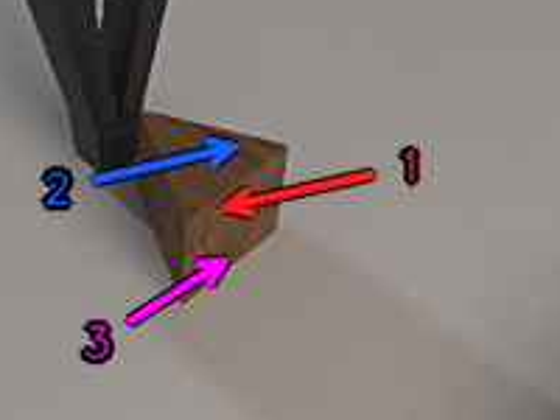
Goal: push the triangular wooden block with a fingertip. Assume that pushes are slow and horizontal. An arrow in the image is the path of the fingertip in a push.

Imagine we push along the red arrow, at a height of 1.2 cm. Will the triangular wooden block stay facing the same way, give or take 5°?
No
